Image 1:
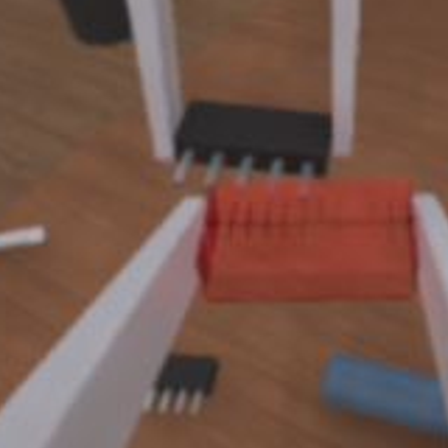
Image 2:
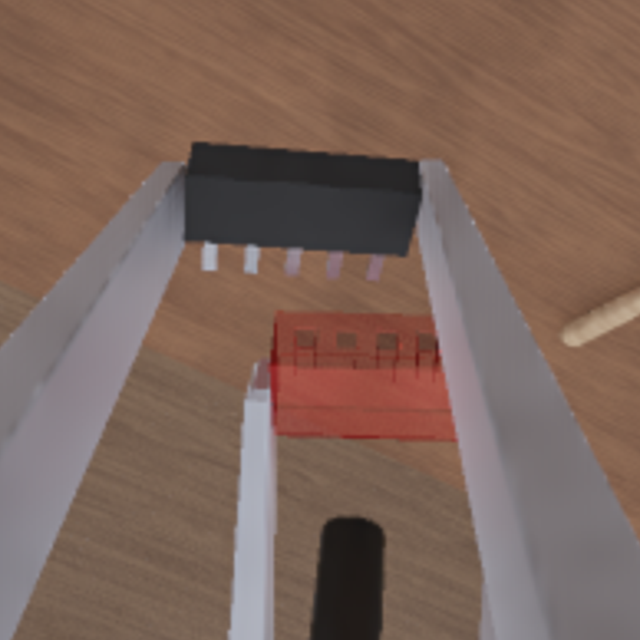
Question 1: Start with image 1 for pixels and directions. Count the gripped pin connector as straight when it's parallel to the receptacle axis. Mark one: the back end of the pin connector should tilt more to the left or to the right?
left

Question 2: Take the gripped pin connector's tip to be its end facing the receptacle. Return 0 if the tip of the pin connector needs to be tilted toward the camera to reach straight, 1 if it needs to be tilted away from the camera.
0

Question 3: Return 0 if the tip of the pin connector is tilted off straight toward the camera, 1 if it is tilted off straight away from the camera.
1

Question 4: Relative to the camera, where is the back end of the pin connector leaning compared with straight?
Toward the camera

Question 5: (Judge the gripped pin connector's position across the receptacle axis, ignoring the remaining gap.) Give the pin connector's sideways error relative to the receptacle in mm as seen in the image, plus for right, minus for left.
-17.7 mm

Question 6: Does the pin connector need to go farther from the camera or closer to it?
Closer to the camera, by 10.6 mm.

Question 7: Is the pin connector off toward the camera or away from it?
away

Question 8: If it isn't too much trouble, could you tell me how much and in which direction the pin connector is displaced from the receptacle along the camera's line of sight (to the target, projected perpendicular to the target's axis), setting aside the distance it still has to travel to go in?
10.6 mm away from the camera
